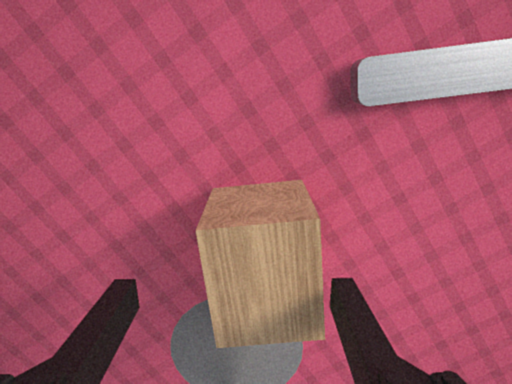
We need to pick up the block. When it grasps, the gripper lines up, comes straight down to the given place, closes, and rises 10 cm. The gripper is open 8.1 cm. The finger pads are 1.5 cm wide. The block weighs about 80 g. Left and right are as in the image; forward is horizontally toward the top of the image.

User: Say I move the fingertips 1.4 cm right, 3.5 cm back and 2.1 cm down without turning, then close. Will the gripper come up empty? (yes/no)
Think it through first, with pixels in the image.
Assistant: Open fingertips: (186, 325) and (342, 325)
Their height above the table: 2.5 cm
Way in: clear.
Between the pads: nothing. They close 0.4 cm to the side of it.
Answer: yes
